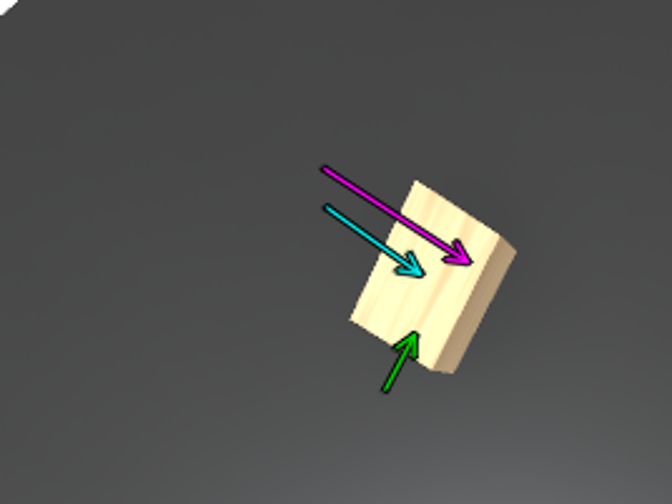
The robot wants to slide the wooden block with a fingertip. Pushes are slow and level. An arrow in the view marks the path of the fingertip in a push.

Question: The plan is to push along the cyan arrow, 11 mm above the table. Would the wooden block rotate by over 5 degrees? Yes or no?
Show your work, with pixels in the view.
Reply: The push goes from (326, 207) to (420, 273).
In the view, it goes mostly right.
The center of mass is at (436, 284).
The push's line passes through the center of mass.
Pushing right, through the center of mass, slides it with almost no turn.
Answer: No
